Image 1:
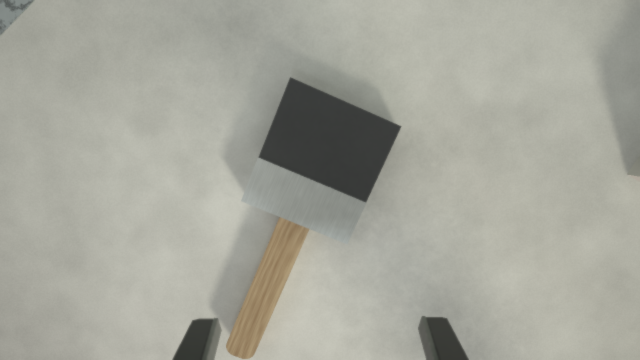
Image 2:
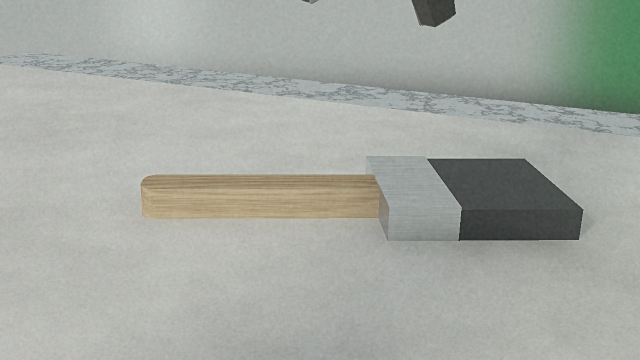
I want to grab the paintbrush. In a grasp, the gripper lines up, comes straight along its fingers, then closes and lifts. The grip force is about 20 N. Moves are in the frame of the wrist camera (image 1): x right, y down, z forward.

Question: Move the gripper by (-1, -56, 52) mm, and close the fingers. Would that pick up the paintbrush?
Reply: No.
